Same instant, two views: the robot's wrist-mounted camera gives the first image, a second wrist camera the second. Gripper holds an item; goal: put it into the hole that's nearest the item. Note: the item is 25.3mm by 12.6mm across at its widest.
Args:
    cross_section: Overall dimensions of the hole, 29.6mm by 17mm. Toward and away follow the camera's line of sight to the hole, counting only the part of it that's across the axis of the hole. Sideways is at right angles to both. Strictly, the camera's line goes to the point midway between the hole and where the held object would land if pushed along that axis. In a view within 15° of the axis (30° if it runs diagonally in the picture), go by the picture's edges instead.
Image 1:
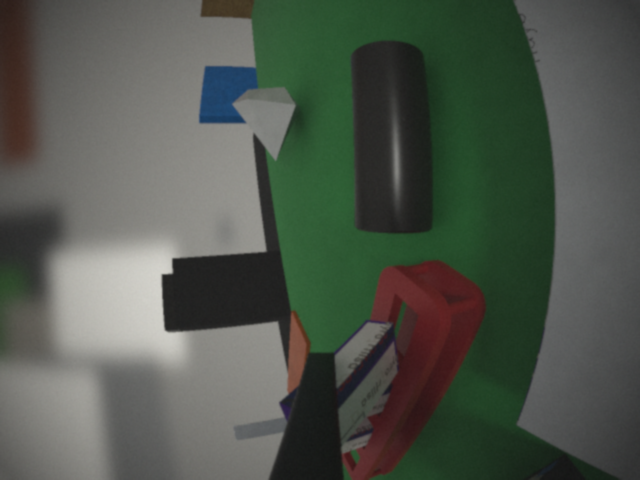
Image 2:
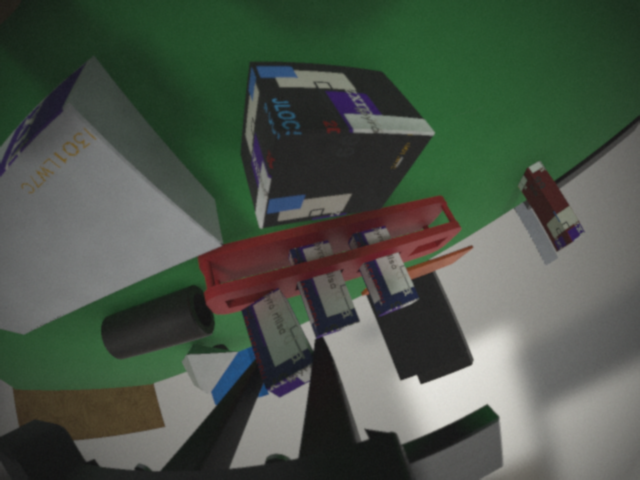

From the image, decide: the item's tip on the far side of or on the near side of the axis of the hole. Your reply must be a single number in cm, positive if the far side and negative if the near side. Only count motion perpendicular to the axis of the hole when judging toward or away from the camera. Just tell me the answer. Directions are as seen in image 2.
0.04

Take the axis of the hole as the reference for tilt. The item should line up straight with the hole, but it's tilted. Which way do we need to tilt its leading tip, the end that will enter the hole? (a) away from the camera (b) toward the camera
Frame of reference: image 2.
b

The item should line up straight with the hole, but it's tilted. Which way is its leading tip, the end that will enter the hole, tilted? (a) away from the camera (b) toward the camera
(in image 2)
a

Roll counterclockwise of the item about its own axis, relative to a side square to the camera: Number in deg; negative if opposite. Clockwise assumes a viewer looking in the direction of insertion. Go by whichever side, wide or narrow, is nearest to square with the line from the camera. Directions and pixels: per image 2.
15.0

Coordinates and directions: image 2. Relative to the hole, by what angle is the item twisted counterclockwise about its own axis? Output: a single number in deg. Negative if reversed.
19.7

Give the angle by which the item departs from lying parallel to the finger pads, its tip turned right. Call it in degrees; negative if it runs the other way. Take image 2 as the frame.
-12.1

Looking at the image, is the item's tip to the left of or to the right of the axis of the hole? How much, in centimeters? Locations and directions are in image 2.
0.65 cm right
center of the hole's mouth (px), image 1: (398, 331)
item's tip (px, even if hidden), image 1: (383, 345)
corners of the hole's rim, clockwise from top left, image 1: (394, 292), (418, 315), (400, 367), (381, 343)
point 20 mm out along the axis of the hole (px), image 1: (357, 341)
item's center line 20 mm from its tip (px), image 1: (360, 373)
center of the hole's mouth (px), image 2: (251, 298)
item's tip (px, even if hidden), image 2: (264, 304)
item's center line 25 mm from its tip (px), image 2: (276, 335)
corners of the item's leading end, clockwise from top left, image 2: (241, 309), (277, 288), (286, 299), (252, 320)
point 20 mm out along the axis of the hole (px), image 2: (260, 331)
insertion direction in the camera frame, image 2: [-0.33, -0.85, 0.40]
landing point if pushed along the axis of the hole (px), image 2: (262, 296)
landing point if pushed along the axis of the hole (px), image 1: (394, 342)

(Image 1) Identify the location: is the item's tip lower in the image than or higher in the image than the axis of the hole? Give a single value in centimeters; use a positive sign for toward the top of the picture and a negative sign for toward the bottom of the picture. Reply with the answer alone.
-0.41

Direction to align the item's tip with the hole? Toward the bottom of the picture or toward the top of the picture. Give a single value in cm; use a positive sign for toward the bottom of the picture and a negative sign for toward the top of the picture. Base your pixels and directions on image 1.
-0.41
